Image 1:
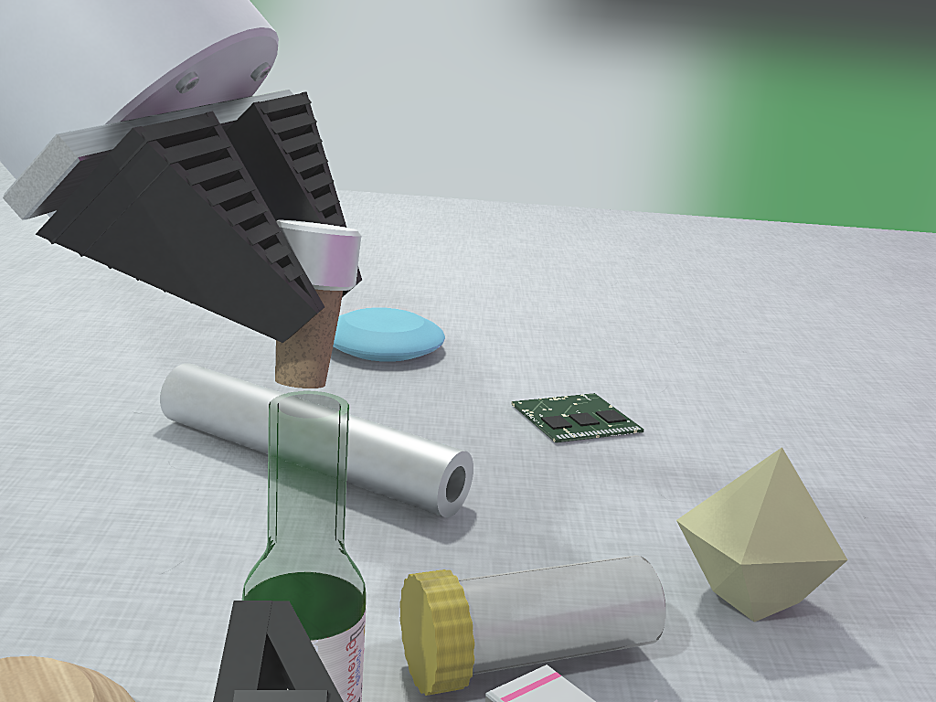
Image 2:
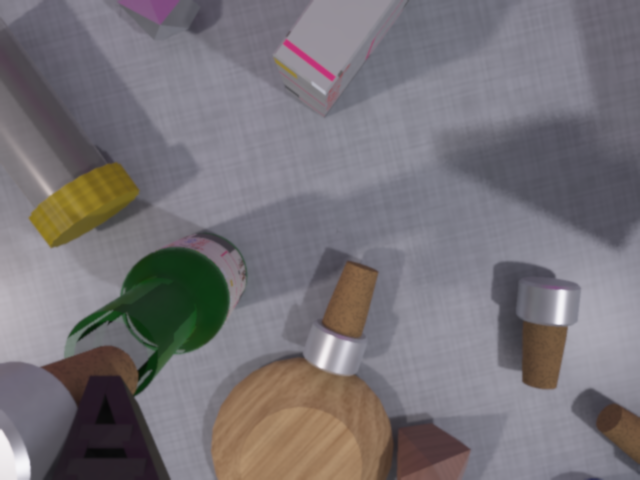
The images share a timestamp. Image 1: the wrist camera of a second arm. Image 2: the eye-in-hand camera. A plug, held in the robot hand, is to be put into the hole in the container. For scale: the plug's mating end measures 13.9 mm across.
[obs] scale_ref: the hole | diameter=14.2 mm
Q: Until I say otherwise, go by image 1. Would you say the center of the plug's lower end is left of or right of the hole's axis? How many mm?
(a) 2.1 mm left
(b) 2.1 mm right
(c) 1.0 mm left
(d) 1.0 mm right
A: a
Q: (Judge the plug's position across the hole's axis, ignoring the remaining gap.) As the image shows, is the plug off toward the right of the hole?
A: No
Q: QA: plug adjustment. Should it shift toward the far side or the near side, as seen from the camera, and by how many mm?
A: Far side, 1.2 mm
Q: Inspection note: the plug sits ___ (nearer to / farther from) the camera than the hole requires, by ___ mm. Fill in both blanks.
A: Nearer to, 1.2 mm
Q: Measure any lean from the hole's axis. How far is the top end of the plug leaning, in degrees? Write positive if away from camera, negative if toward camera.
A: +10°
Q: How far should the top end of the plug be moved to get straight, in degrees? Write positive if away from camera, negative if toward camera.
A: -10°
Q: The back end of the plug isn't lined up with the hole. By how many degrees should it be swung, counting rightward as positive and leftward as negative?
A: -5°
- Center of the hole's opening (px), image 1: (309, 405)
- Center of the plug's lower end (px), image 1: (300, 382)
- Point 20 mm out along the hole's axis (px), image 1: (311, 322)
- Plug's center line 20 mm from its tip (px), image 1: (309, 294)
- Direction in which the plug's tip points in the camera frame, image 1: [-0.13, 0.98, 0.16]
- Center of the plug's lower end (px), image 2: (109, 375)
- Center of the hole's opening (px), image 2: (111, 356)
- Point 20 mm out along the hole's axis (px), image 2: (66, 396)
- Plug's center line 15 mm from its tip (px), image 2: (58, 406)
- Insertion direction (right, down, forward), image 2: [0.00, -0.11, 0.99]
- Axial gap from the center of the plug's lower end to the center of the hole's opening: 6.0 mm
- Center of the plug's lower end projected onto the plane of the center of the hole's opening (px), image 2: (121, 364)
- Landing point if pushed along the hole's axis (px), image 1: (299, 407)
